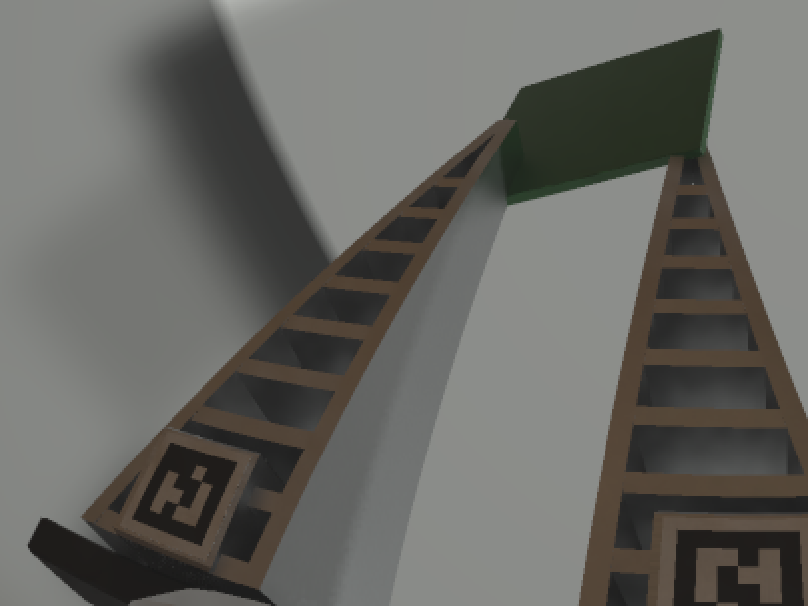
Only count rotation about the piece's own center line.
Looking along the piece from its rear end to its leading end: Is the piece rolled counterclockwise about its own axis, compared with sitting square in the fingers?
yes

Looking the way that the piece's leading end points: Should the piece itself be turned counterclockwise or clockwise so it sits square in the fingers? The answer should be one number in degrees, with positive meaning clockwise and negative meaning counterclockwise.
18
